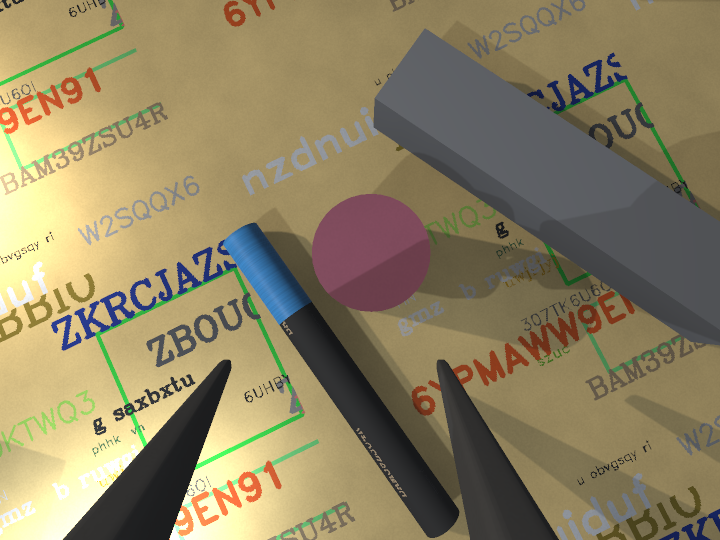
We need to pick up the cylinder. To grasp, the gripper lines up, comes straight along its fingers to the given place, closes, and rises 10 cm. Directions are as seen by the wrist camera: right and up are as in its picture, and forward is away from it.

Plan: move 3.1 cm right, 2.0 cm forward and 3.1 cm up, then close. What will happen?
A finger hits the cylinder on the way in.
